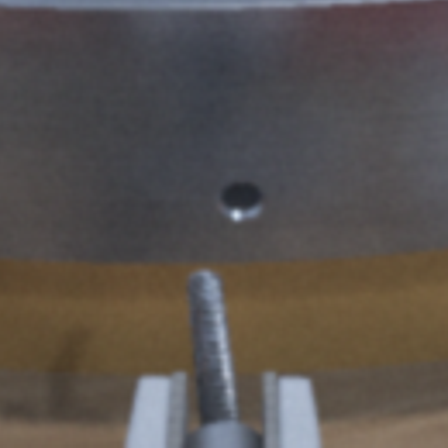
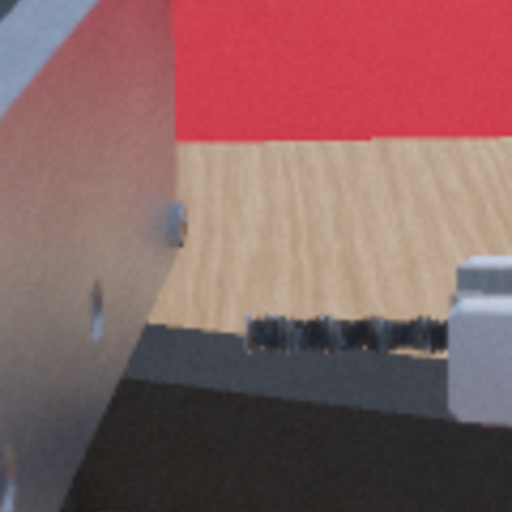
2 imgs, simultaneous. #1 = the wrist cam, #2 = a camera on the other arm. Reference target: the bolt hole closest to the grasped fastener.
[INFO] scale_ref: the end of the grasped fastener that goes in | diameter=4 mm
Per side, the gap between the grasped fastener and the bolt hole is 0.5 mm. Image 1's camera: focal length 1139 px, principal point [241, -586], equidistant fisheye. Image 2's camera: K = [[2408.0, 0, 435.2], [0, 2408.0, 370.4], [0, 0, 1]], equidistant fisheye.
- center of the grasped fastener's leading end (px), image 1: [204, 281]
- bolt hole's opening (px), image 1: [241, 200]
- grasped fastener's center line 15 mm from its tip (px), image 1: [214, 373]
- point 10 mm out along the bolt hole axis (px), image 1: [243, 251]
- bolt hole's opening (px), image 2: [96, 310]
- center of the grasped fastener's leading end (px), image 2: [246, 333]
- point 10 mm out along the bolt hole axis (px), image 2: [199, 313]
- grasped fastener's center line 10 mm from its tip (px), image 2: [353, 334]
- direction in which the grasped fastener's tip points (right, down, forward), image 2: [-1.00, -0.01, -0.02]
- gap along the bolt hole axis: 15.1 mm
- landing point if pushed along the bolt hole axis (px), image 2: [88, 329]
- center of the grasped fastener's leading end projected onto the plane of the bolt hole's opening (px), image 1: [203, 202]

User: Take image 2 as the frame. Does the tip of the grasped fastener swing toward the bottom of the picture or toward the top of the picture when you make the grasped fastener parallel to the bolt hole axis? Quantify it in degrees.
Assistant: 0.9° up

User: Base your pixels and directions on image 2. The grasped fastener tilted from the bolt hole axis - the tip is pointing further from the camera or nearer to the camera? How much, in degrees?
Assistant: 3.6° nearer

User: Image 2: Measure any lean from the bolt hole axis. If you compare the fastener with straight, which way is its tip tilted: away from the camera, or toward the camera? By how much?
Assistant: Toward the camera, 3.6 degrees

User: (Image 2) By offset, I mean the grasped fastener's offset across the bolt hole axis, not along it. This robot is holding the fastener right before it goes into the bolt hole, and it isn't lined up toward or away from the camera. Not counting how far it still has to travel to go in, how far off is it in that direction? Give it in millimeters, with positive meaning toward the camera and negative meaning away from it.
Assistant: +4.2 mm

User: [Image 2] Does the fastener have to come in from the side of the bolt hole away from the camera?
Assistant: No
